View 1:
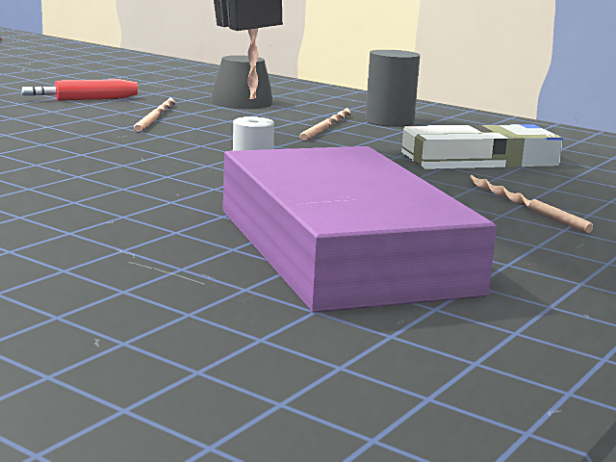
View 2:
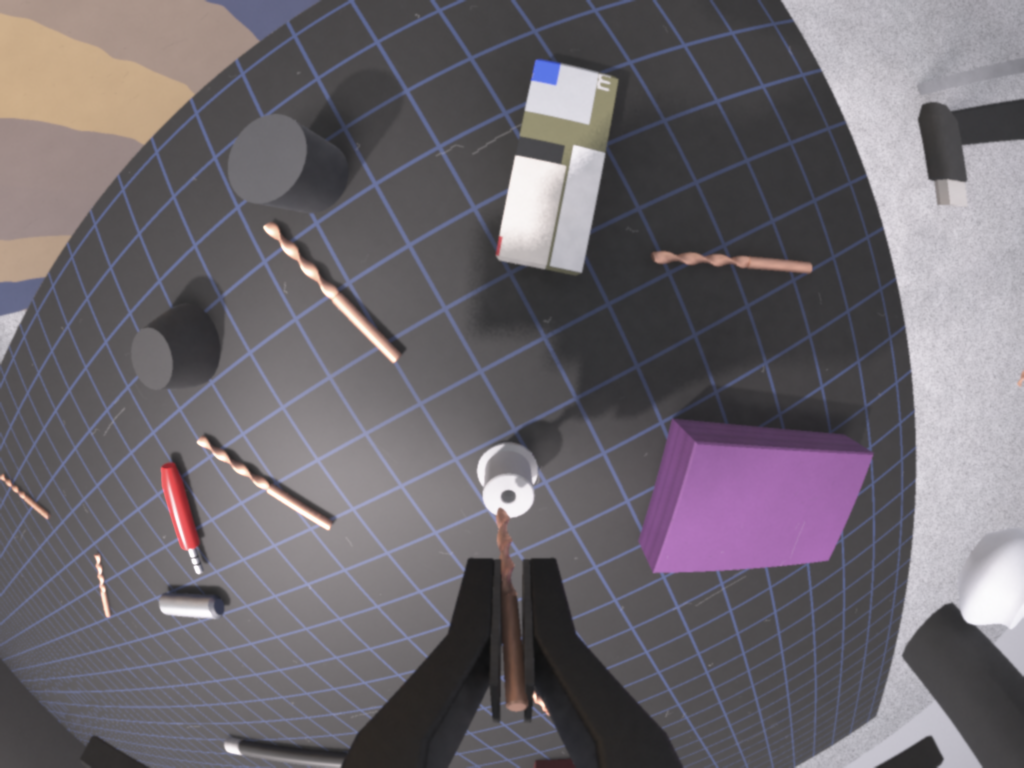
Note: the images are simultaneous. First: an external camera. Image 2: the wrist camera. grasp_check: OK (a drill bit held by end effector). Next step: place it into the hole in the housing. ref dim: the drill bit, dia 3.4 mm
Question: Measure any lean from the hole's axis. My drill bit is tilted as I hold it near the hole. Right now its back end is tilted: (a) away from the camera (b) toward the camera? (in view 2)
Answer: a
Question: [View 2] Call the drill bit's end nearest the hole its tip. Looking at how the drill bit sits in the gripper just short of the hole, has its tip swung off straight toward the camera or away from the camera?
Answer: Its tip has swung 3.0° toward the camera.
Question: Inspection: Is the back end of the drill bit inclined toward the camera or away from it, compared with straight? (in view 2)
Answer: The back end is inclined 3.0° away from the camera.
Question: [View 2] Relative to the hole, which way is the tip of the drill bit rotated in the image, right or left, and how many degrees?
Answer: Left, 1.6 degrees
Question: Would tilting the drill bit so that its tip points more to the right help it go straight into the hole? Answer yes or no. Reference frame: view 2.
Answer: yes
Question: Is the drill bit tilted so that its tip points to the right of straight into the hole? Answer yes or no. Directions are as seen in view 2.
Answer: no
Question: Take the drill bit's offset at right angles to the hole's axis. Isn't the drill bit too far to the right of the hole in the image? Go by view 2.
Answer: No
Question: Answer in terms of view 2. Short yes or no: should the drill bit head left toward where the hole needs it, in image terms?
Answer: No
